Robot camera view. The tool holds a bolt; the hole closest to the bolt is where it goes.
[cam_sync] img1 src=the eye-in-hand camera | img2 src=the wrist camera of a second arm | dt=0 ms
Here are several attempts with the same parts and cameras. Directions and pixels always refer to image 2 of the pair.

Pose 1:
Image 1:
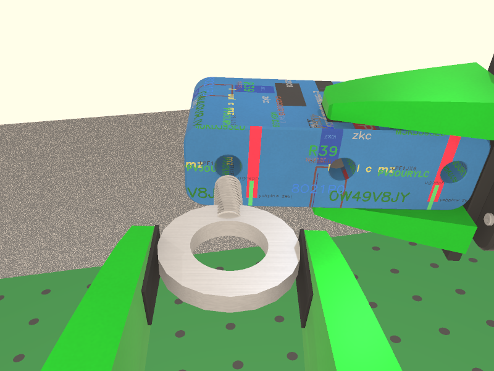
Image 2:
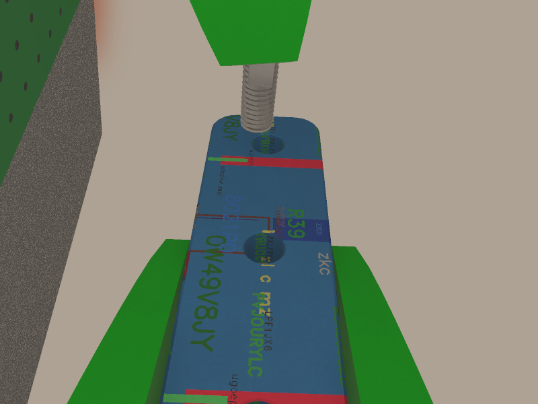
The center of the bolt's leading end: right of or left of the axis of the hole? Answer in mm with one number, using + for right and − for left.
-3.8
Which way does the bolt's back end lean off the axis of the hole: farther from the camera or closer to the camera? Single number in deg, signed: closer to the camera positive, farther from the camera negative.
1
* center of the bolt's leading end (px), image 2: (256, 124)

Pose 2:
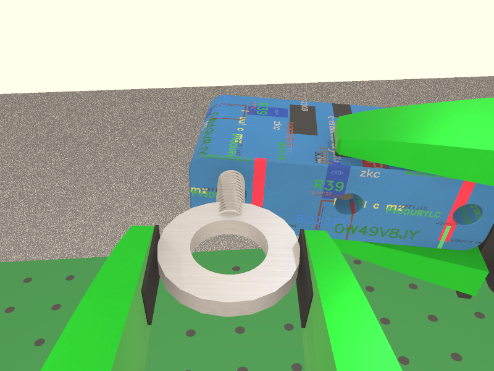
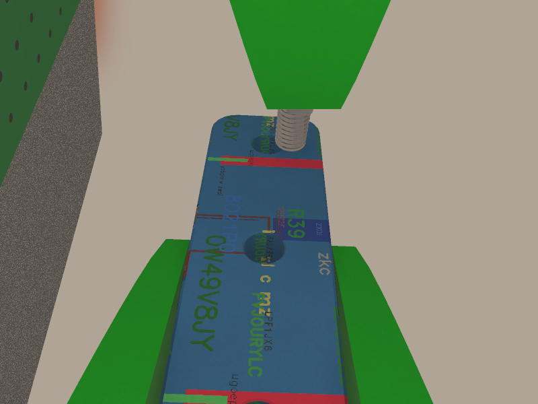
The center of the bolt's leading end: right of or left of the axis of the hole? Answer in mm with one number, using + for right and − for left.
6.9
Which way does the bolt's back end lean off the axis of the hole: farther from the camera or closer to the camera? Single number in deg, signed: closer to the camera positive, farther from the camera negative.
5
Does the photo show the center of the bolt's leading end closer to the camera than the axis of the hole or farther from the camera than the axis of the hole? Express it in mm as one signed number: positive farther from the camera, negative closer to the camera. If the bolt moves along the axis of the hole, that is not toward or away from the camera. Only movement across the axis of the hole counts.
0.8
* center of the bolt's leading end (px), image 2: (290, 141)

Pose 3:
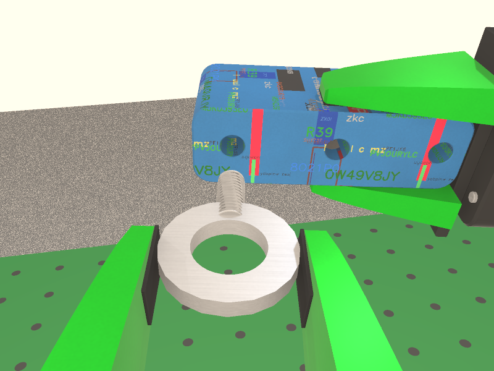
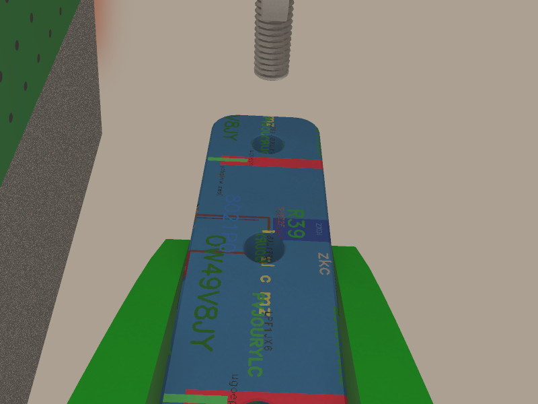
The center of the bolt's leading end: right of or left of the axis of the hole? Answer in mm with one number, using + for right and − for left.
0.0
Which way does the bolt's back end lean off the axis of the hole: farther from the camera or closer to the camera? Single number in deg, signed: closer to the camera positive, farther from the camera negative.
0
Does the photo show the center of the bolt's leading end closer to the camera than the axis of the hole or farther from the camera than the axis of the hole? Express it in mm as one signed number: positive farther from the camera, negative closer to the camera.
0.0
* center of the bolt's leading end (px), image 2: (271, 72)

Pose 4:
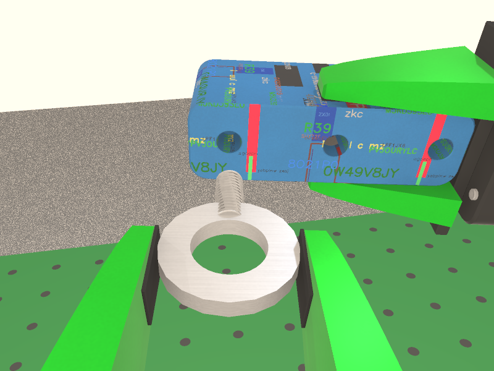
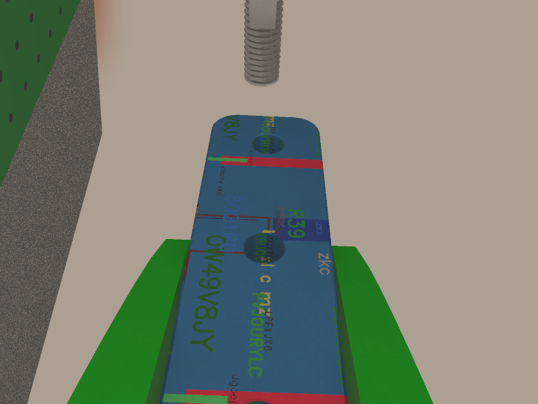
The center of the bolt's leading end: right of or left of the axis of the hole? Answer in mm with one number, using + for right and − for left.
-2.7
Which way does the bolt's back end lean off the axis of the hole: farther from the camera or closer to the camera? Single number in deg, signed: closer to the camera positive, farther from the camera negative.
1
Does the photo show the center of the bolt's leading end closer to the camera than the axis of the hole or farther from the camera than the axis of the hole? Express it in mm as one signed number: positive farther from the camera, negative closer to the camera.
-0.6
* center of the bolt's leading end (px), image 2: (261, 78)

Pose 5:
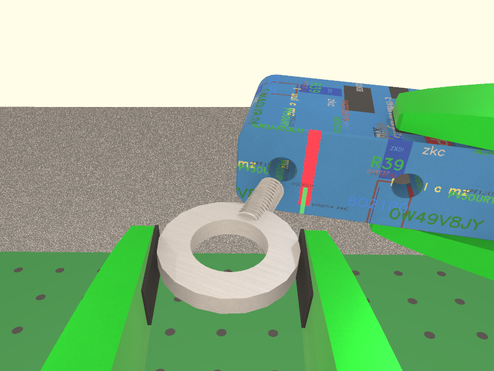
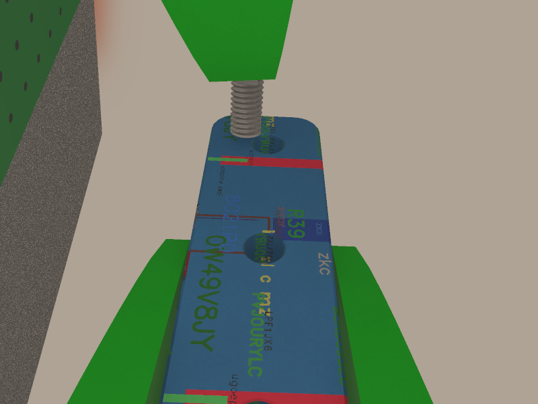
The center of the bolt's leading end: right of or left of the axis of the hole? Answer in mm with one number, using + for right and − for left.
-7.2
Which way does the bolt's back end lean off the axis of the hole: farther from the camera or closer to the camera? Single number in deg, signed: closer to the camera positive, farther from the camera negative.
-13
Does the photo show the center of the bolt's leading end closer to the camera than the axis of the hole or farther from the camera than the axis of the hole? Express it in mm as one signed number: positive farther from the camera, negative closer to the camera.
3.0
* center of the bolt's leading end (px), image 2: (245, 132)

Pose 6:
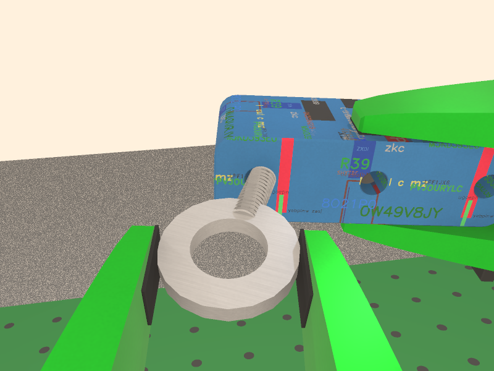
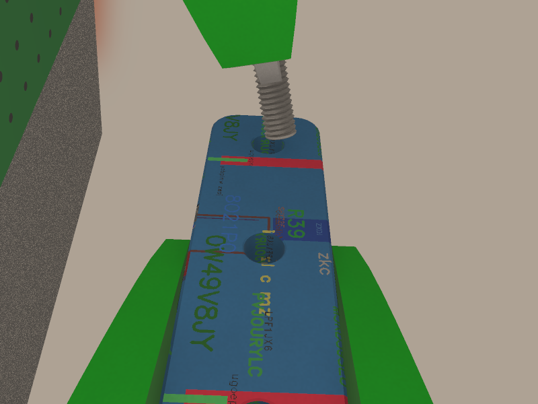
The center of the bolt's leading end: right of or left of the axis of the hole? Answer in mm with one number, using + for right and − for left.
3.9
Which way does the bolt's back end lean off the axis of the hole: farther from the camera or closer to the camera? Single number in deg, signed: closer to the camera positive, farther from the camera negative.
-18
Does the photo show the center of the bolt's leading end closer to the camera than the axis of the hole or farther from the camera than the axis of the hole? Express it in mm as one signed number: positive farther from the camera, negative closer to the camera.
-1.3
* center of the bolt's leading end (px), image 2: (280, 135)
